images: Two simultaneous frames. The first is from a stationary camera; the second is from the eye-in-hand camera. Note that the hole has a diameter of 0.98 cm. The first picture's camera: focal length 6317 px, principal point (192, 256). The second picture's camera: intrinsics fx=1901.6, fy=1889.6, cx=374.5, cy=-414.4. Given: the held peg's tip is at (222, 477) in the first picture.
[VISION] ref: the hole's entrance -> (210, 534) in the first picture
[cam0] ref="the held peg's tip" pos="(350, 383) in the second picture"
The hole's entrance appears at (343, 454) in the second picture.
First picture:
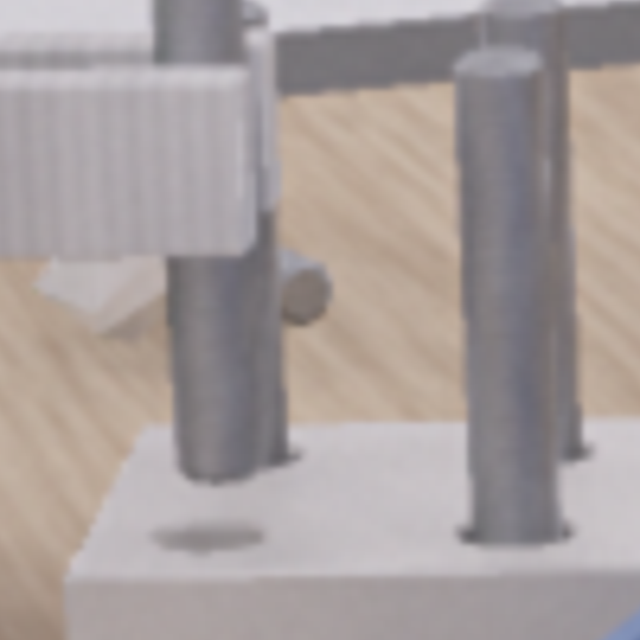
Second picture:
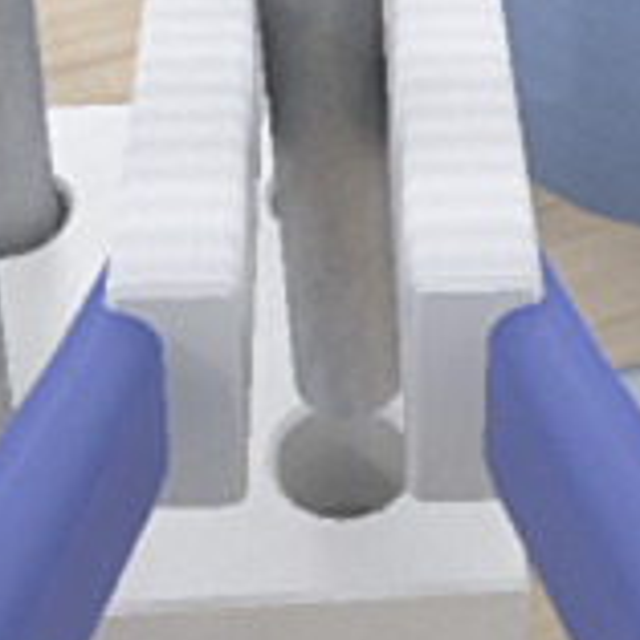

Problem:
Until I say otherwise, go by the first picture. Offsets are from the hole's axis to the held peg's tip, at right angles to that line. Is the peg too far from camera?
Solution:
No

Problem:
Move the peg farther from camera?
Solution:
Yes

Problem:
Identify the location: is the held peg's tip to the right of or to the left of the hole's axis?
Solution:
right

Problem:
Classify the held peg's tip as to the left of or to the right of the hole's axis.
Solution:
right

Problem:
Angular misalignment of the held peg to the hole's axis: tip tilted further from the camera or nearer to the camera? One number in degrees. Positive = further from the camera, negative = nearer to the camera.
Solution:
-2.2

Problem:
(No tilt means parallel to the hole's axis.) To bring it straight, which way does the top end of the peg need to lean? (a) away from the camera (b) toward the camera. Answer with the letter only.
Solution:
b
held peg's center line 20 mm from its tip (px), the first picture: (210, 251)
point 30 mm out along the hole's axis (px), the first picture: (193, 199)
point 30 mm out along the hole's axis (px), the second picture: (332, 120)
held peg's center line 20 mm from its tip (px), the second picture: (333, 163)
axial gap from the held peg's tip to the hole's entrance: 5.4 mm
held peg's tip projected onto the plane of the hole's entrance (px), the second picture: (352, 438)
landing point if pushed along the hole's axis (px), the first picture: (224, 536)

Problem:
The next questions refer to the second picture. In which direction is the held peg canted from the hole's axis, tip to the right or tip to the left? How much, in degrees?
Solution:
2.2 degrees right

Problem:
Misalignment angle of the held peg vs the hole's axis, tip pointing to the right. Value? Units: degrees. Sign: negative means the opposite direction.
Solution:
2.2

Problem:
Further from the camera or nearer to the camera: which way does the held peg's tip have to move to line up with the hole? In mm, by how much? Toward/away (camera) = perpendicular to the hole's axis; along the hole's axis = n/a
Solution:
1.4 mm nearer

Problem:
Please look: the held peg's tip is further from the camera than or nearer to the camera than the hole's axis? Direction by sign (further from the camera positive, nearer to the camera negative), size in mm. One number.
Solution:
1.4
